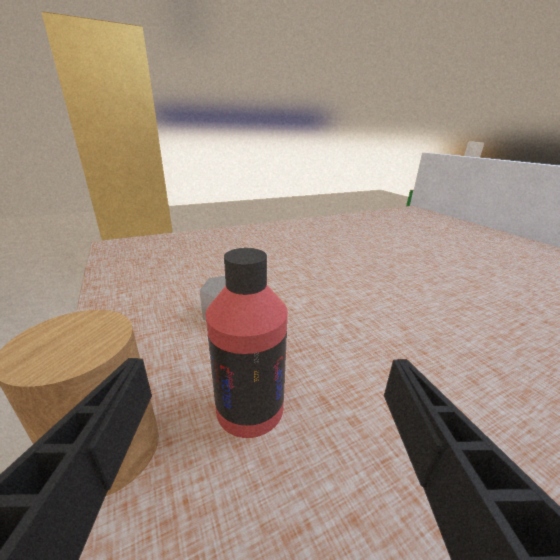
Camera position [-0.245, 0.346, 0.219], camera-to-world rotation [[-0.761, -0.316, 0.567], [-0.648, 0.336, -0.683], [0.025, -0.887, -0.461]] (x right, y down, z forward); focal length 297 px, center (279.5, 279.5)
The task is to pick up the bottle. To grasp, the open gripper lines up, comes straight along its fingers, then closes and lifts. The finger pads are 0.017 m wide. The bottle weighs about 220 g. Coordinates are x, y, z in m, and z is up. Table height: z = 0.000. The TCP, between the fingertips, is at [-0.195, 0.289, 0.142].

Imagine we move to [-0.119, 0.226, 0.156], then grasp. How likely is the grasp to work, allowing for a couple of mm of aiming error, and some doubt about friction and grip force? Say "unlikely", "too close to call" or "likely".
unlikely

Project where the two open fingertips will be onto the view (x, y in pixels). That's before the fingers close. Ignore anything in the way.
[180, 240] and [316, 242]

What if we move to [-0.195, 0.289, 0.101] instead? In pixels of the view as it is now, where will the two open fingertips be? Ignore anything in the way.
[166, 451] and [368, 450]
